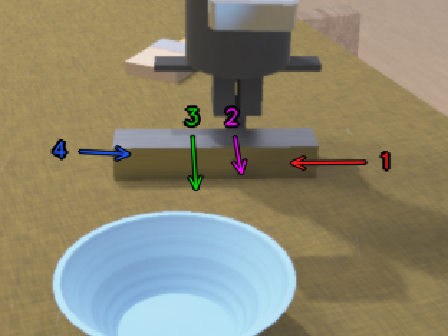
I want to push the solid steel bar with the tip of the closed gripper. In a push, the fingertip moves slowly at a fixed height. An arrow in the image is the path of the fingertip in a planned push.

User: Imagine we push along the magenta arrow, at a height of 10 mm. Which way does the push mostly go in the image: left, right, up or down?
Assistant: down

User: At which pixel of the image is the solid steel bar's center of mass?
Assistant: (215, 153)

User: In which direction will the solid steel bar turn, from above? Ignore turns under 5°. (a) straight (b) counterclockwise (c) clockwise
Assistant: c
